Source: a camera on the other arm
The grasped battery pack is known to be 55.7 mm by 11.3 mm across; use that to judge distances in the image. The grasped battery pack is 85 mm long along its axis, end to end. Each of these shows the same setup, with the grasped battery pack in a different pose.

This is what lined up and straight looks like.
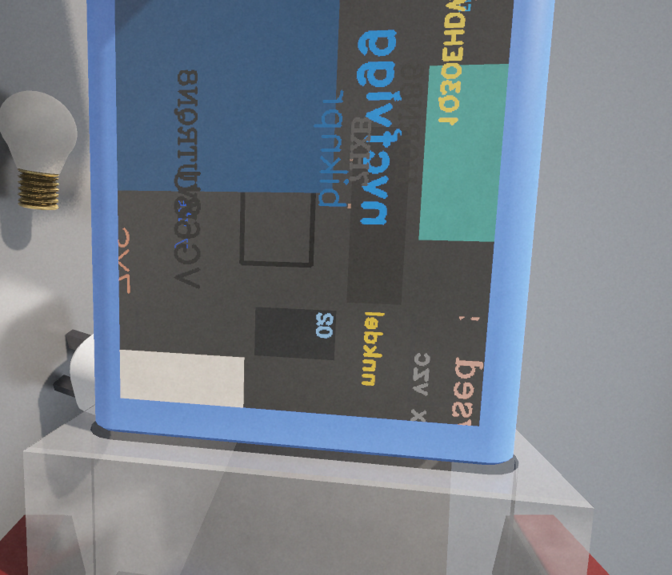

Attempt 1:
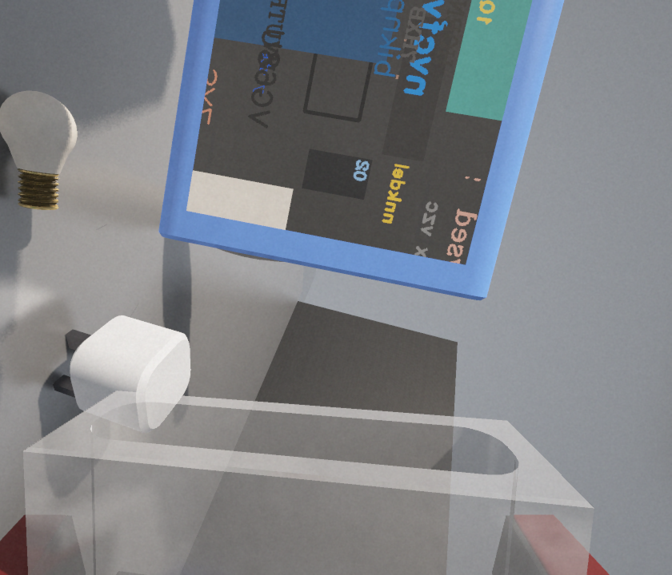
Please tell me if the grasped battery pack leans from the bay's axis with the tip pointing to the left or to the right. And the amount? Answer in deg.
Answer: 9° left
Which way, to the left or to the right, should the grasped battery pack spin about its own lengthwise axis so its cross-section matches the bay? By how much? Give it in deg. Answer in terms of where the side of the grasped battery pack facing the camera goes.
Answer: 1° left
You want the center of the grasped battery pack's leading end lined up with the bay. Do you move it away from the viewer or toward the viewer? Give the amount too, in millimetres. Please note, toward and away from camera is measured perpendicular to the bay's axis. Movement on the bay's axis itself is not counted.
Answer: 15.6 mm toward
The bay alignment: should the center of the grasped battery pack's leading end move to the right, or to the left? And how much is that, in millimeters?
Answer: 2.7 mm left
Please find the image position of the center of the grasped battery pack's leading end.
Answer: (316, 266)
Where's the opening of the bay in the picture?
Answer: (293, 432)
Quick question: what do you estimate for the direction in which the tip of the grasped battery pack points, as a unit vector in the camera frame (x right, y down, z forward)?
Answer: [-0.19, 0.97, 0.12]
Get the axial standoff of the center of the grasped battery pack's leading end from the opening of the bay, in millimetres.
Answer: 22.4

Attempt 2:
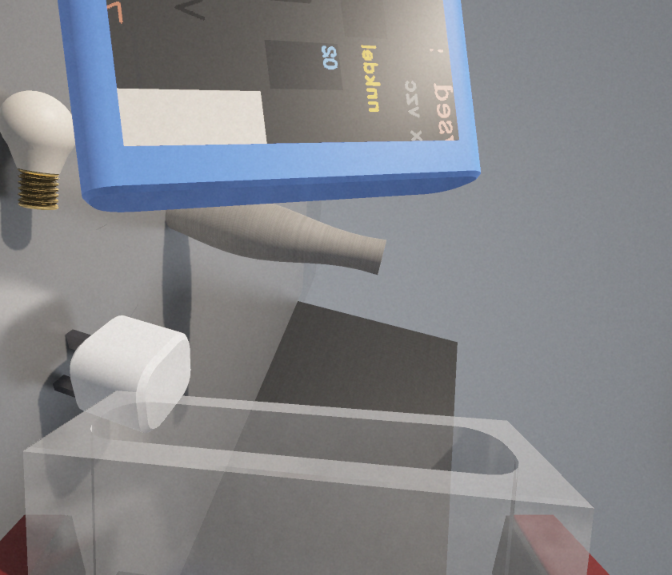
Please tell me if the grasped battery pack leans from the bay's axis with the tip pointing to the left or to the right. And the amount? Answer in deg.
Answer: 9° right
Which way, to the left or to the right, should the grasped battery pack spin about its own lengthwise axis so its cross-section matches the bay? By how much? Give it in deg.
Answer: 23° left
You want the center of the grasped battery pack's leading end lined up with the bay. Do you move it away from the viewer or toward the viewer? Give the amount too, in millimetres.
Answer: 3.8 mm toward
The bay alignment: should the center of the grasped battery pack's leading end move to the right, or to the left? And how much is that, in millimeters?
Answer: 0.2 mm left
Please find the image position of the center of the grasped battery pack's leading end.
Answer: (303, 193)
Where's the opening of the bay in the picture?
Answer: (293, 432)
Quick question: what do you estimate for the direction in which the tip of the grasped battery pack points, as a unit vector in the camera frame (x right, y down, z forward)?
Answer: [0.12, 0.99, 0.01]
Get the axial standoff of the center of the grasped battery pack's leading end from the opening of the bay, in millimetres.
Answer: 33.1

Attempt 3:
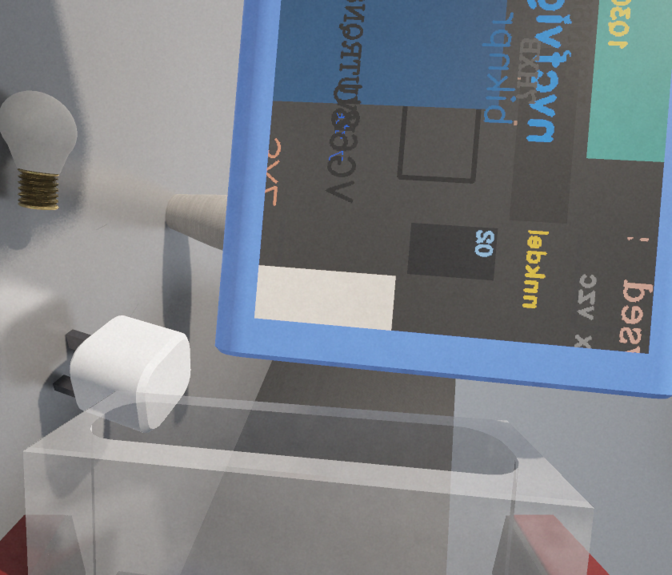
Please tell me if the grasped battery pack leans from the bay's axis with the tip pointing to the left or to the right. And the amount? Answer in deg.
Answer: 2° left
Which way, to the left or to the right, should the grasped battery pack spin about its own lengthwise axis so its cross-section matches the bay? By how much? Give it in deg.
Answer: 1° left
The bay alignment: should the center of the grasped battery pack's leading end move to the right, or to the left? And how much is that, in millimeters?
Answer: 17.1 mm left
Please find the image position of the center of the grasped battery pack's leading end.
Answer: (426, 368)
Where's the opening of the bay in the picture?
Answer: (293, 432)
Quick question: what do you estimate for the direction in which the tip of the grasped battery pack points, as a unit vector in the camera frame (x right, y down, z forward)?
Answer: [-0.08, 1.00, 0.00]
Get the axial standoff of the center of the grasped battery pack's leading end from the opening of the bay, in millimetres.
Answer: 10.4

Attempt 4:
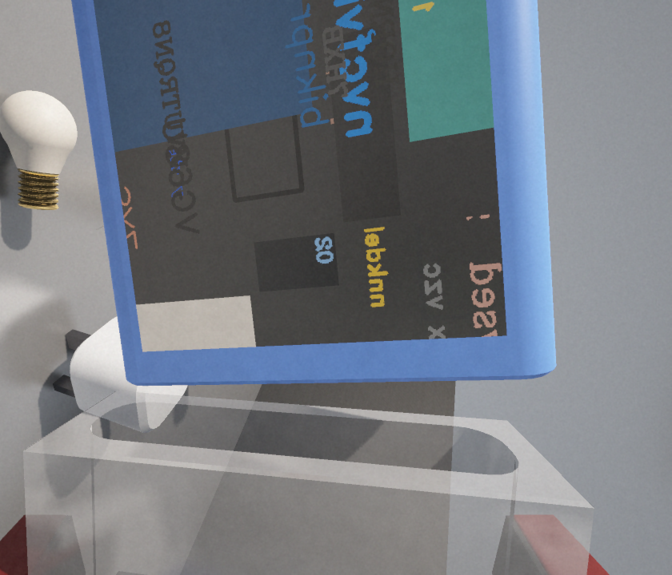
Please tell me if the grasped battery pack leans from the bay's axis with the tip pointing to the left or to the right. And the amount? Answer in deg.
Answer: 8° right
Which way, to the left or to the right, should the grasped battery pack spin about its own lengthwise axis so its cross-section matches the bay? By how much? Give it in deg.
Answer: 8° right
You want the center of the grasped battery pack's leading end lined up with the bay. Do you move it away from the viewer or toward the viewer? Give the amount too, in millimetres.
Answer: 0.5 mm away
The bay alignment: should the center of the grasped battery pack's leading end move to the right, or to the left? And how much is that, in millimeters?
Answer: 2.6 mm left
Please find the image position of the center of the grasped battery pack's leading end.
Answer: (315, 370)
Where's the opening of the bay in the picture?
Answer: (293, 432)
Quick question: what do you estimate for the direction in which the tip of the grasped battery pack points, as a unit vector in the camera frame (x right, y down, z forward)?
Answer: [0.11, 0.99, 0.08]
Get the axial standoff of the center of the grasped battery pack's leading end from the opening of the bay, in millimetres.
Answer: 9.1

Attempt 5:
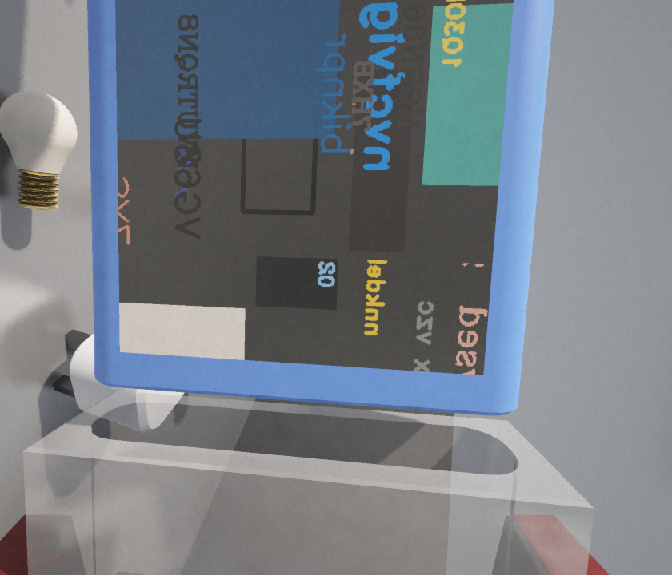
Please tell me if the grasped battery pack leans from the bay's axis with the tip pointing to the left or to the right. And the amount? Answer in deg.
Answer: 0°
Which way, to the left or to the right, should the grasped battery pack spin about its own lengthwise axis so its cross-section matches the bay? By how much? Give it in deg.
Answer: 0°
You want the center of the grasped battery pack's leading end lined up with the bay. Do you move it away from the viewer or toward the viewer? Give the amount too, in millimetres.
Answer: 0.0 mm
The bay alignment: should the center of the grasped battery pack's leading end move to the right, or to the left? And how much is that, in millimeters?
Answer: 0.0 mm
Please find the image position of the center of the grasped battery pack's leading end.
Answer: (295, 386)
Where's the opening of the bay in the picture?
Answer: (293, 432)
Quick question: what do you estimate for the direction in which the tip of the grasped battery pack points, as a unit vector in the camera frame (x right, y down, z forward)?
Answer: [-0.03, 0.99, 0.10]
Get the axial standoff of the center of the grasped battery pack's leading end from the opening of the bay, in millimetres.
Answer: 6.5
